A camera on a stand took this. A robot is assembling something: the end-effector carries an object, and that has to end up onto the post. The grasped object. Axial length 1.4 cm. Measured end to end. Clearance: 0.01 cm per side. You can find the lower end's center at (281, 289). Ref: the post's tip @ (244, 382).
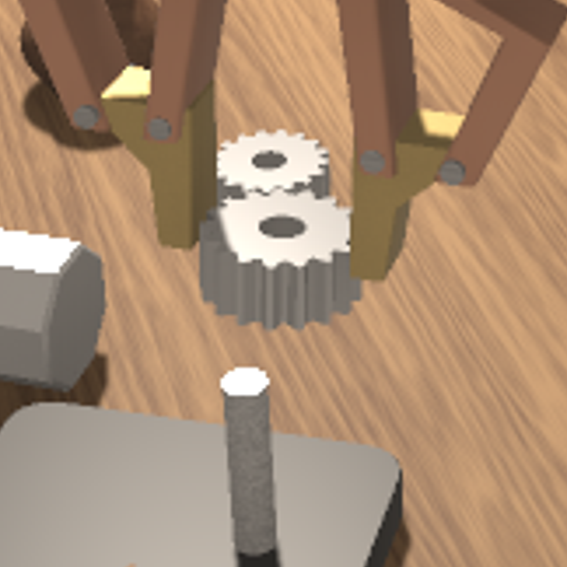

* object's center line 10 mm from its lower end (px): (282, 243)
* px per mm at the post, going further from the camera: 3.0
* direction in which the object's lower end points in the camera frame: [-0.02, 0.93, 0.38]
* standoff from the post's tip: 23.4 mm
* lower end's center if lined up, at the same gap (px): (238, 284)

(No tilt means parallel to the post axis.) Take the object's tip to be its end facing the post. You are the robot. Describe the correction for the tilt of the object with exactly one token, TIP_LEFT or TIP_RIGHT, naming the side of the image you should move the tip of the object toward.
TIP_RIGHT

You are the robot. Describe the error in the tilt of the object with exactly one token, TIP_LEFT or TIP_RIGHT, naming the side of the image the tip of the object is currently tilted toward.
TIP_LEFT

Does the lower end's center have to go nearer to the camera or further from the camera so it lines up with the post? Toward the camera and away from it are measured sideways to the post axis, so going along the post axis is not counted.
further

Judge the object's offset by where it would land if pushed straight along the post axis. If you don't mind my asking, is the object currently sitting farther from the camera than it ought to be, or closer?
closer

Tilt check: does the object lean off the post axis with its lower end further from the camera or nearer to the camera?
nearer
